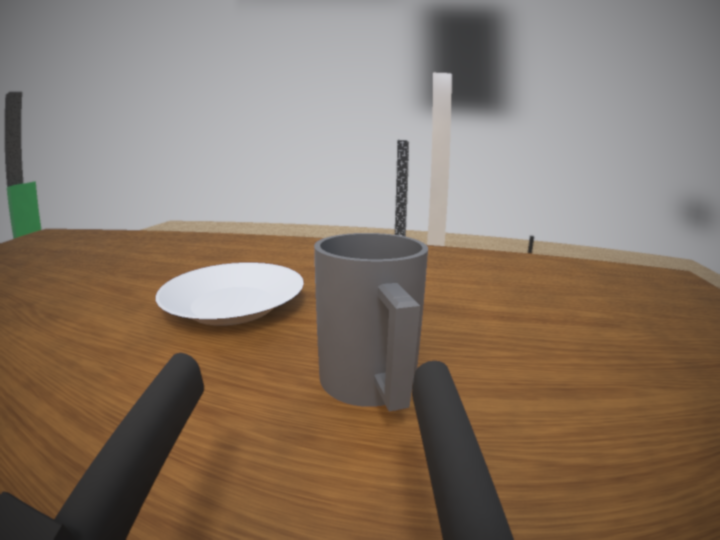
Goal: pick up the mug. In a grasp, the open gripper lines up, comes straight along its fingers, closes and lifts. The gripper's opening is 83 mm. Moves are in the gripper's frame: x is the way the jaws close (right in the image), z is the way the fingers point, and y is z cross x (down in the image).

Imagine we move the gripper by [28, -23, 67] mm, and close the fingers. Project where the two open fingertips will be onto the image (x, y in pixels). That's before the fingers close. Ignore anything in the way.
[292, 270] and [447, 271]

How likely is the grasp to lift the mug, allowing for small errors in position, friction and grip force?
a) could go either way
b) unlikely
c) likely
a

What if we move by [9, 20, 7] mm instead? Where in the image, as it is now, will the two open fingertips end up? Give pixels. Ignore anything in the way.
[237, 404] and [427, 409]

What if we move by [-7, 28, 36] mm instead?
[226, 378] and [384, 384]
